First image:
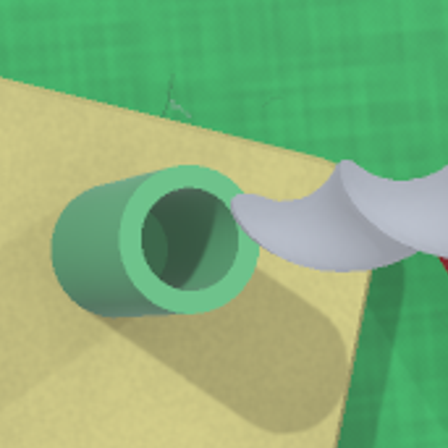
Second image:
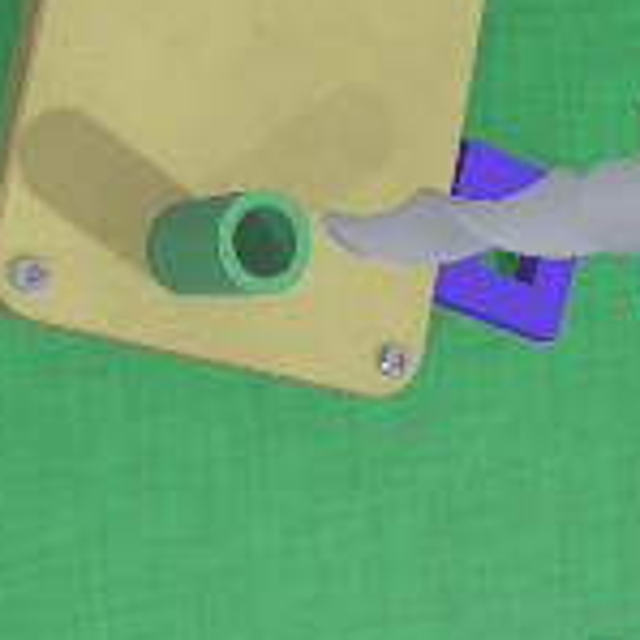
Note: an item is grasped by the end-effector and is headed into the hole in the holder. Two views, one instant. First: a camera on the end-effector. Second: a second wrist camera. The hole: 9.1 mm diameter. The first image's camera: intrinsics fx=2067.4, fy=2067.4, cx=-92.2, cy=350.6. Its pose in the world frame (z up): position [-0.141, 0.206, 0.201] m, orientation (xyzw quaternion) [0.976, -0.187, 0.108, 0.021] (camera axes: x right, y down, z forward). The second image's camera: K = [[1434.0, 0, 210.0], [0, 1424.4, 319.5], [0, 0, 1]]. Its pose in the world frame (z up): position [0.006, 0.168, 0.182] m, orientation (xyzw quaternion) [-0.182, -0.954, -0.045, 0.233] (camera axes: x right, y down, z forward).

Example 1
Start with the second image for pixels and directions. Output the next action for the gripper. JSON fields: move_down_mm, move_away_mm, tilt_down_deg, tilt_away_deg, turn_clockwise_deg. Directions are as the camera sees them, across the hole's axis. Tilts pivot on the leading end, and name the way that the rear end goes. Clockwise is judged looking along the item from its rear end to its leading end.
{"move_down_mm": 0.0, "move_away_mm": 0.0, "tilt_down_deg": 0, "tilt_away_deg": 0, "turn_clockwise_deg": 0}
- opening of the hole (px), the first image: (190, 239)
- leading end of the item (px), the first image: (272, 226)
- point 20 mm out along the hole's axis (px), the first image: (280, 225)
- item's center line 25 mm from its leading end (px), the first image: (417, 205)
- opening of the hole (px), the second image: (265, 241)
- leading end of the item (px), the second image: (349, 233)
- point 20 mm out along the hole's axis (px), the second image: (356, 232)
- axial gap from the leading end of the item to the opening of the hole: 18.6 mm
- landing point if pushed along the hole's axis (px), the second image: (265, 241)
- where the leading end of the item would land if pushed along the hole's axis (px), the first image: (189, 239)
